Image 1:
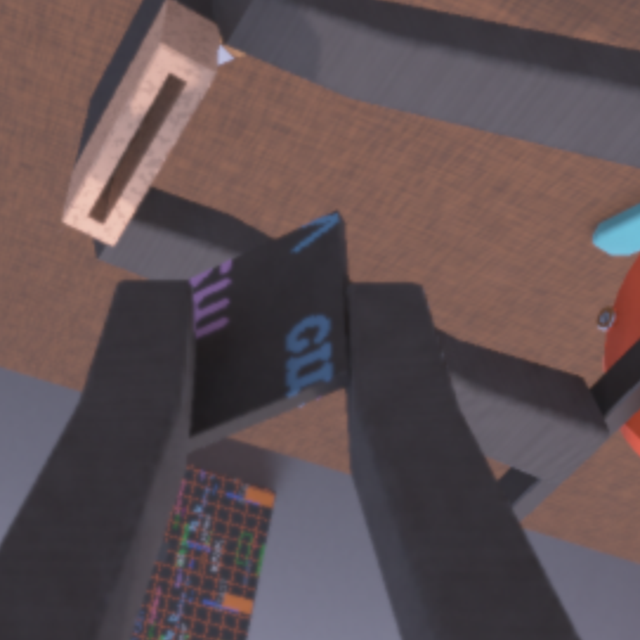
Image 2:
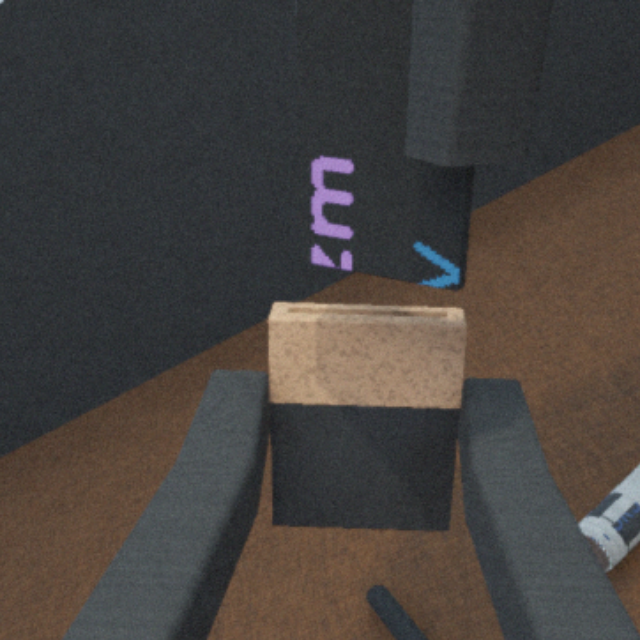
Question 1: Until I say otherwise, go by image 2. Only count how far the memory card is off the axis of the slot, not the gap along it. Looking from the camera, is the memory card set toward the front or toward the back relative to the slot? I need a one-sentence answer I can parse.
It is set toward the front.
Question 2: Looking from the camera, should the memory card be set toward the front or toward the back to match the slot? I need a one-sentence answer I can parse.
It should be set toward the back.
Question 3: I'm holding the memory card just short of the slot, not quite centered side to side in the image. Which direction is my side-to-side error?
Rightward.
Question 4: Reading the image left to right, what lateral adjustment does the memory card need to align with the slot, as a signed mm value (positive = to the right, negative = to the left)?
-1.3 mm
